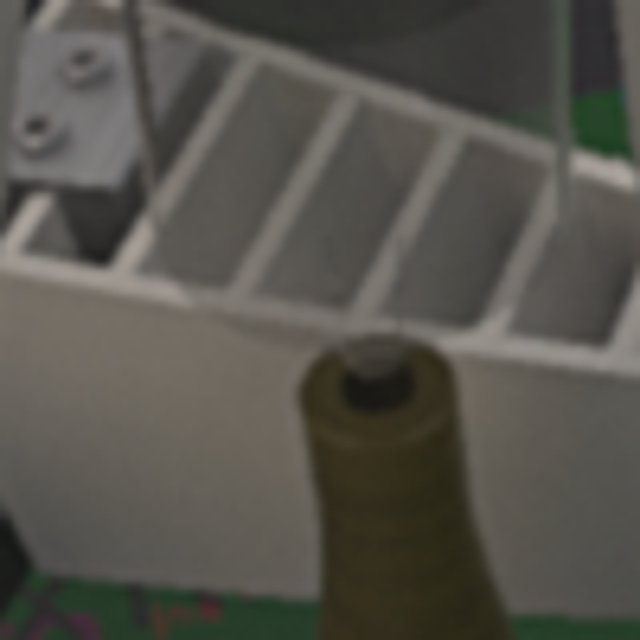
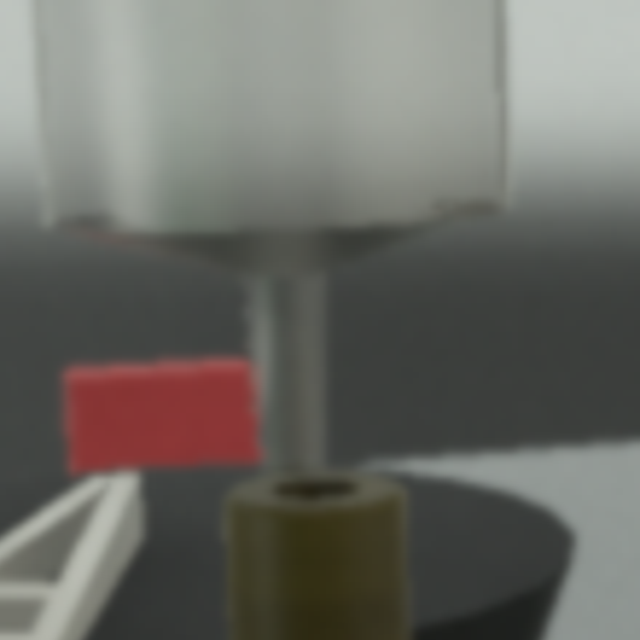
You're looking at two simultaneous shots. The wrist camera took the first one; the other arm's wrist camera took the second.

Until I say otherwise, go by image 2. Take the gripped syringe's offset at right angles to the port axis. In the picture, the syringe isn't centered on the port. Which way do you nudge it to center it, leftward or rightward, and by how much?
Rightward, 1.2 mm

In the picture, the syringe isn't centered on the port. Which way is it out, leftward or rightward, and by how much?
Leftward, 1.2 mm

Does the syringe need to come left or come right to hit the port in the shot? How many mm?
Right, 1.2 mm

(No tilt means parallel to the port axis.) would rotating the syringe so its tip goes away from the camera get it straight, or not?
yes

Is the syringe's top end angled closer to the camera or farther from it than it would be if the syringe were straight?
It's angled farther from the camera.
